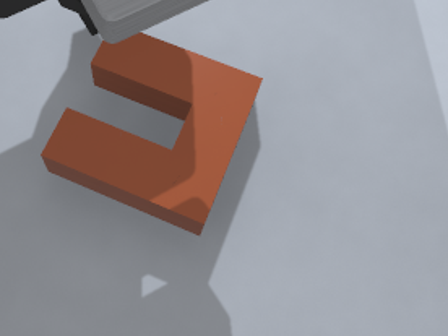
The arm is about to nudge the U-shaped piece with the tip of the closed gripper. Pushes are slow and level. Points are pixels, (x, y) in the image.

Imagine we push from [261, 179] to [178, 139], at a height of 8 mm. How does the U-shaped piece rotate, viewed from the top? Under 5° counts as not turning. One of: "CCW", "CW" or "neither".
neither
